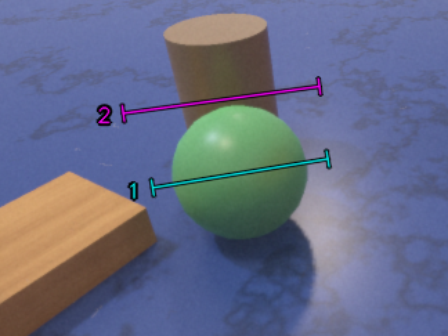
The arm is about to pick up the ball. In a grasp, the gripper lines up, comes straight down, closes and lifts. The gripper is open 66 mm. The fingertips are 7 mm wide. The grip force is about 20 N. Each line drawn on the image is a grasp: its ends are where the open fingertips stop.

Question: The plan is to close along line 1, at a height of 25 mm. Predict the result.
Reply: It's held firmly, and lifts cleanly.
